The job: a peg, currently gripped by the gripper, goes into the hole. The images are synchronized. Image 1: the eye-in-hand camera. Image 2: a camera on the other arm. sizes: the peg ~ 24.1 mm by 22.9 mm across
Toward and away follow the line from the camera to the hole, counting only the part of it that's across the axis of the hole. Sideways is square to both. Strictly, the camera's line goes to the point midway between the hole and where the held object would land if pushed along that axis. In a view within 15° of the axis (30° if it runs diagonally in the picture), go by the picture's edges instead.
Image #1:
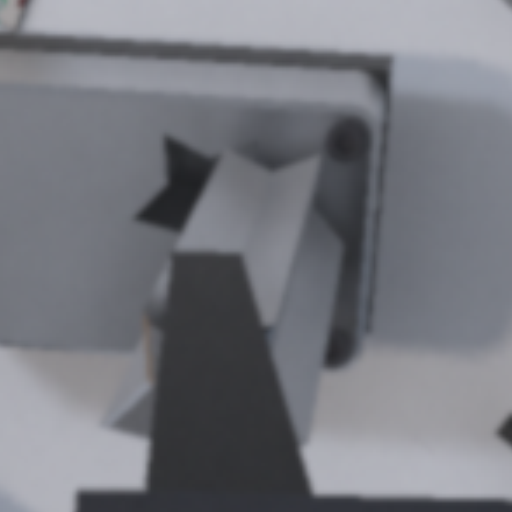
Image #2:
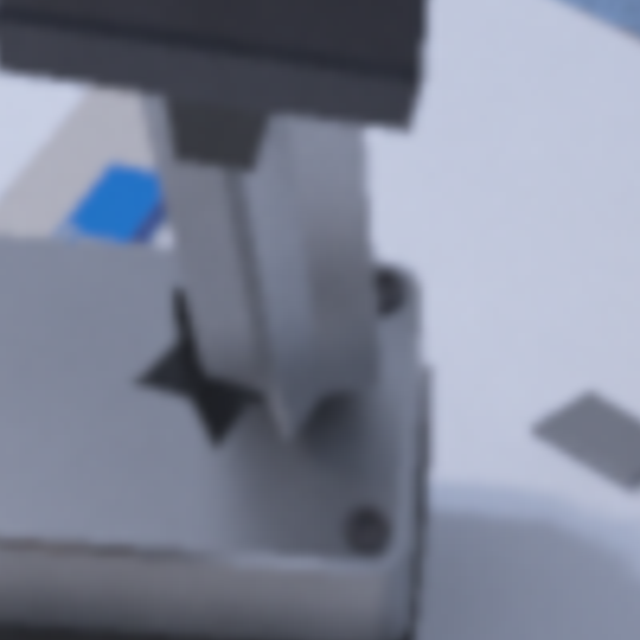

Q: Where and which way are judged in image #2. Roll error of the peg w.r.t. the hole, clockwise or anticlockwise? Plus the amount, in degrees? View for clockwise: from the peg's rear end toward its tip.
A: 0°
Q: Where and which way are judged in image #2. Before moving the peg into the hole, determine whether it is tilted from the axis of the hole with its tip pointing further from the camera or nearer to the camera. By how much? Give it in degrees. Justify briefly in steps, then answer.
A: If it were straight, the peg would be seen about 27° from end-on
It's seen about 27° from end-on
Its rear end leans 27 - 27 = 0°
Answer: 0°
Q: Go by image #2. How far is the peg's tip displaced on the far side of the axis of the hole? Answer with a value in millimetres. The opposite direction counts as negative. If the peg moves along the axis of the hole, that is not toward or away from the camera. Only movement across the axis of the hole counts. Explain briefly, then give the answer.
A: Image #2: tip at (296,354), hole at (222,361)
Image #1: tip at (269,214), hole at (207,200)
Let g be the gap along the axis, d the offset away from image #2's camera, and s the offset to the right in image #2
s ≈ 10.1 mm
In image #2 it looks -1.0 mm out along the axis: 0.46 g + 0.89 d - 0.03 s = -1.0
In image #1 it looks -2.5 mm out along the axis: 0.27 g - 0.77 d - 0.58 s = -2.5
Solving: g = 4.1 mm, d = -2.9 mm
Answer: -2.9
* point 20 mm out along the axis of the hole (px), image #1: (191,233)
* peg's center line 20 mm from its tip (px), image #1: (258,248)
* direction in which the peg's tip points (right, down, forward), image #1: [0.15, -0.33, 0.93]
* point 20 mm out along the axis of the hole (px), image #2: (206,286)
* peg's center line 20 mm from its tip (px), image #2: (284,277)
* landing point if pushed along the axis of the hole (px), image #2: (298,369)
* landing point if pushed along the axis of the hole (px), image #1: (272,207)
